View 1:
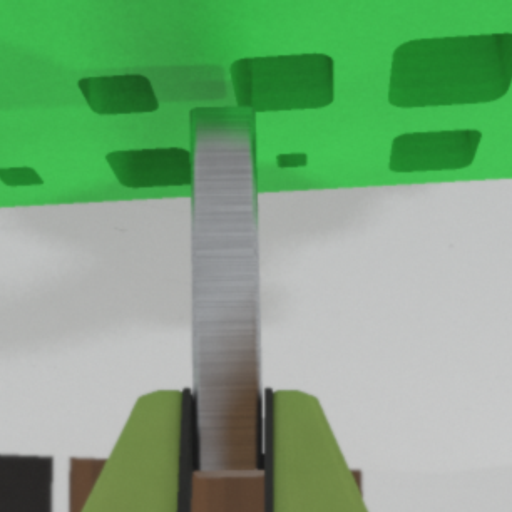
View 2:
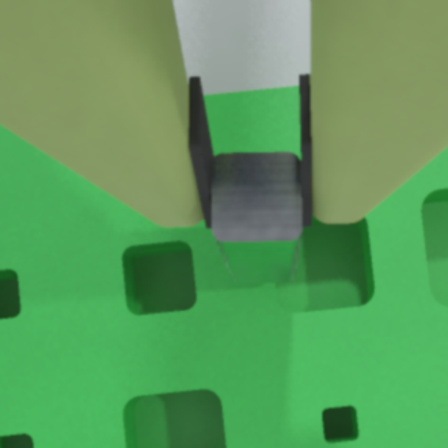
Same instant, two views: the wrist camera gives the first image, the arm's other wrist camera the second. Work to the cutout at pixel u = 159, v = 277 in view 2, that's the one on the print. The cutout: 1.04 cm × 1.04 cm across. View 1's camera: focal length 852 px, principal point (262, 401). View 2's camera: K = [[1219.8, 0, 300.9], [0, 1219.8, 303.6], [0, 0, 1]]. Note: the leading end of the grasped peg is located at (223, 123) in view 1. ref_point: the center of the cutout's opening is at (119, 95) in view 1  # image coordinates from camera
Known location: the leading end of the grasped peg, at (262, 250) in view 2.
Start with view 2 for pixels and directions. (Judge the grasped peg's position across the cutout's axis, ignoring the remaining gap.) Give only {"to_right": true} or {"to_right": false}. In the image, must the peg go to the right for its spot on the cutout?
{"to_right": false}
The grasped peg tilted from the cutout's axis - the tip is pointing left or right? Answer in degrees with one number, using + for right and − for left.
0
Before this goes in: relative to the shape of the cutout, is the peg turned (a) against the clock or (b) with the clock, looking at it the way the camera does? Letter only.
b
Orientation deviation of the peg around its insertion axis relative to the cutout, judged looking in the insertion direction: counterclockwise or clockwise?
clockwise
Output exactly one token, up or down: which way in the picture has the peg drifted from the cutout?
up
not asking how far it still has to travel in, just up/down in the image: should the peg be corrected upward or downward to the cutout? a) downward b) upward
a
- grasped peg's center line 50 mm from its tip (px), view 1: (229, 473)
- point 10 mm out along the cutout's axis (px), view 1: (118, 158)
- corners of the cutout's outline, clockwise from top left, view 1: (74, 78), (146, 73), (161, 111), (94, 115)
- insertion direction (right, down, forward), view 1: [-0.02, -0.98, 0.18]
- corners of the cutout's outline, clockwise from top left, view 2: (120, 246), (190, 239), (198, 309), (127, 316)
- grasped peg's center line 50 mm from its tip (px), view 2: (256, 196)
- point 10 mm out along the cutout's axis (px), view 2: (152, 271)
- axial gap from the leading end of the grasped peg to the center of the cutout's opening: 6.4 mm
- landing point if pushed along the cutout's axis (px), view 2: (263, 255)
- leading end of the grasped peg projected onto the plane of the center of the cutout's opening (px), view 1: (223, 82)
